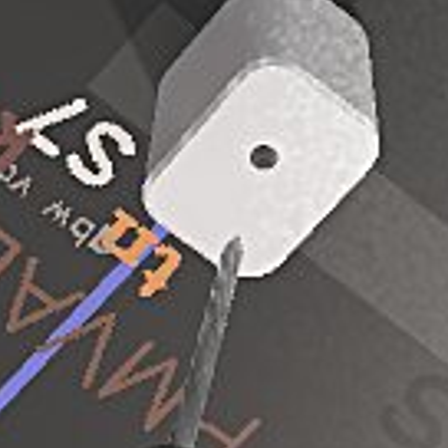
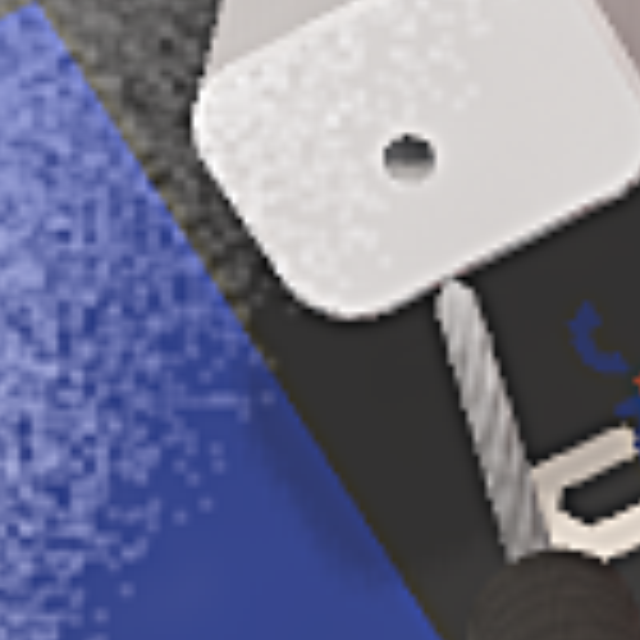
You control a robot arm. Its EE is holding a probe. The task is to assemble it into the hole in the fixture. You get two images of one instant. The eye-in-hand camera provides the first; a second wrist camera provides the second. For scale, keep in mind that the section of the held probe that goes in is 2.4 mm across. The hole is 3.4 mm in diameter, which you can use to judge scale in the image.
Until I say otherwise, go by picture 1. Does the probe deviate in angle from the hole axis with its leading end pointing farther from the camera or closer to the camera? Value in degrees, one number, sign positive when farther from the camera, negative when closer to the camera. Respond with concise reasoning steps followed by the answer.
Leading end at [237, 234]
30 mm back along its center line: [192, 401]
If it were straight, that would be at [230, 377]
The difference has a component of 28.0 px farther from the camera
At about 8.62 px/mm, that's 28.0 / 8.62 = 3.2 mm
Its tail end leans asin(3.2 / 30) = 6° that way, so its leading end points closer to the camera
Answer: -6

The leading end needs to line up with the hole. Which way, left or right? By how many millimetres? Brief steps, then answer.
Leading end at [237, 234], hole at [264, 157]
Gap along the axis ≈ 17.4 mm
Pushed straight in, it lands at [240, 168]
Its miss has a component of 23.2 px left
Scale that way ≈ 8.26 px/mm
Offset = 23.2 / 8.26 = 2.8 mm
Answer: 2.8 mm right

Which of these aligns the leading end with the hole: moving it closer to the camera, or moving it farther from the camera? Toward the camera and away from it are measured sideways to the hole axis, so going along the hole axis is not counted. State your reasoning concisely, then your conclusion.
Picture 1: leading end at [237, 234], hole at [264, 157]
Picture 2: leading end at [449, 280], hole at [409, 159]
Let g be the gap along the axis, d the offset away from picture 1's camera, and s the offset to the right in picture 1
s ≈ -2.8 mm
In picture 1 it looks 8.8 mm out along the axis: 0.43 g + 0.9 d + 0.01 s = 8.8
In picture 2 it looks 6.9 mm out along the axis: 0.43 g - 0.86 d - 0.27 s = 6.9
Solving: g = 17.3 mm, d = 1.5 mm
Answer: closer

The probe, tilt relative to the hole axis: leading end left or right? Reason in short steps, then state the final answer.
Leading end at [237, 234]
30 mm back along its center line: [192, 401]
If it were straight, that would be at [230, 377]
The difference has a component of 37.2 px left
At about 10.15 px/mm, that's 37.2 / 10.15 = 3.7 mm
Its tail end leans asin(3.7 / 30) = 7° that way, so its leading end points right
Answer: right

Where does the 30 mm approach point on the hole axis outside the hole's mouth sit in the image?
[261, 278]

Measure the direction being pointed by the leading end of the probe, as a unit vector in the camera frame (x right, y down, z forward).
[0.19, -0.51, 0.84]

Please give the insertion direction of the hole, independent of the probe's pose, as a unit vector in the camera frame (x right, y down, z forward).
[0.06, -0.43, 0.90]

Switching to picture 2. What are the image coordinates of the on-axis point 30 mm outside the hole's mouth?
[385, 386]

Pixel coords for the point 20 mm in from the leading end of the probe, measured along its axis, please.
[493, 429]

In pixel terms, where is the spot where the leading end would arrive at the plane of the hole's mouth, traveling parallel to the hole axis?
[458, 156]

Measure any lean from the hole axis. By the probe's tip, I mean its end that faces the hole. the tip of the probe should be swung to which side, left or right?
right
